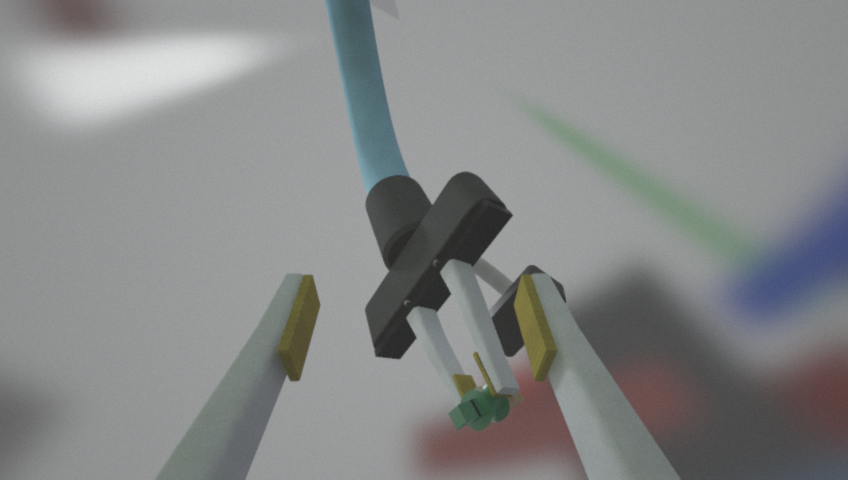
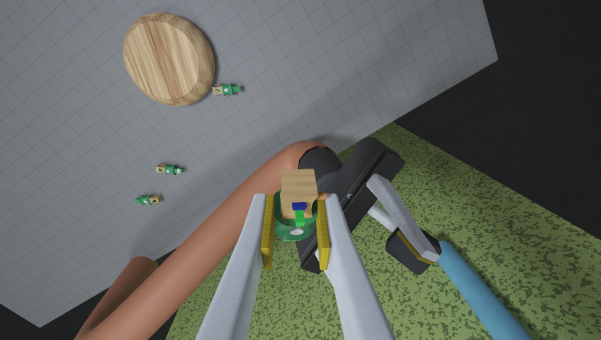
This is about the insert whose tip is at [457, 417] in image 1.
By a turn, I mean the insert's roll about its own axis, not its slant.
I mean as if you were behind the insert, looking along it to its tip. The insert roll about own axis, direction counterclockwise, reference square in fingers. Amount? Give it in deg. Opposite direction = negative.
5
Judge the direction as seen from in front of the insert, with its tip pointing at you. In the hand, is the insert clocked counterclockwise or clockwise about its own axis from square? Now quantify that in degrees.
Clockwise, 5°
